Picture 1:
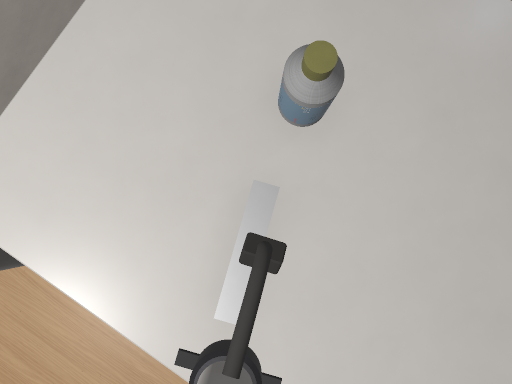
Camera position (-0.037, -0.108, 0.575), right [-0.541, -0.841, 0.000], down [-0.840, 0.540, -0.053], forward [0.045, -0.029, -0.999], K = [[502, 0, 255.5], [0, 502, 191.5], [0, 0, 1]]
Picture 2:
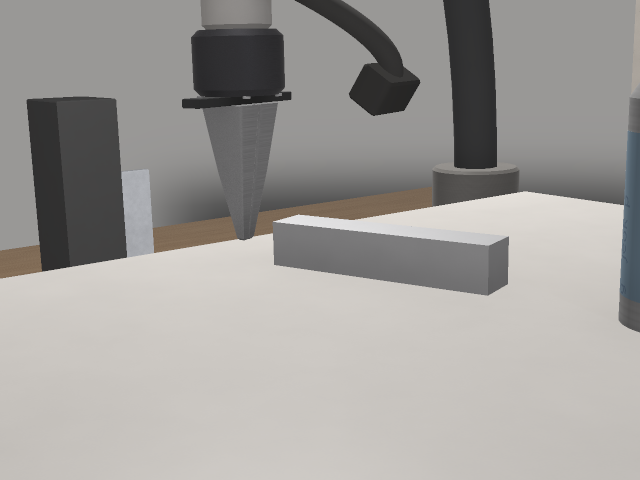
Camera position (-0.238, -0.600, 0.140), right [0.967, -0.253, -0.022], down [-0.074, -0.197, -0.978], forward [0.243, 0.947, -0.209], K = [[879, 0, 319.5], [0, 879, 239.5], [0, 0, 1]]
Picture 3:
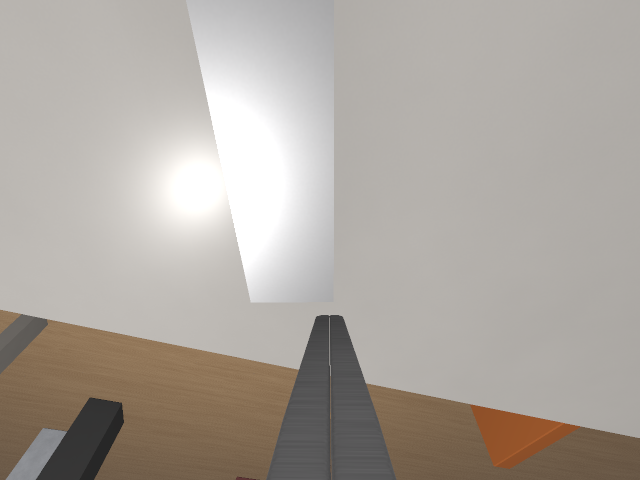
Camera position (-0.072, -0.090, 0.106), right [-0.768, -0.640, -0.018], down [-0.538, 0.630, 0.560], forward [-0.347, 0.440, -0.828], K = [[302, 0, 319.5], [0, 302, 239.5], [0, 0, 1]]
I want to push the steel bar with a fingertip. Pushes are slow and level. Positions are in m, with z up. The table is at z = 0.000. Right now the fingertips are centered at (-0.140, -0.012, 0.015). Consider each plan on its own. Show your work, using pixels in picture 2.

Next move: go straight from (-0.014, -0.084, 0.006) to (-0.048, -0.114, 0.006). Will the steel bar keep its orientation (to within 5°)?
Center of mass: (384, 251)
Path: (457, 259) to (424, 274)
Looking along the push, its line passes 0.035 m left of the center of mass.
Pushing on the left turns it clockwise.
Answer: No.

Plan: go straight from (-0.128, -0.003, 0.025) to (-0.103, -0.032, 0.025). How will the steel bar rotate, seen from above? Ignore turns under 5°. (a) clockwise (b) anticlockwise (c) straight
Center of mass: (384, 251)
Path: (260, 221) to (304, 226)
Looking along the push, its line passes 0.001 m left of the center of mass.
That leaves almost no lever to turn it.
Answer: c
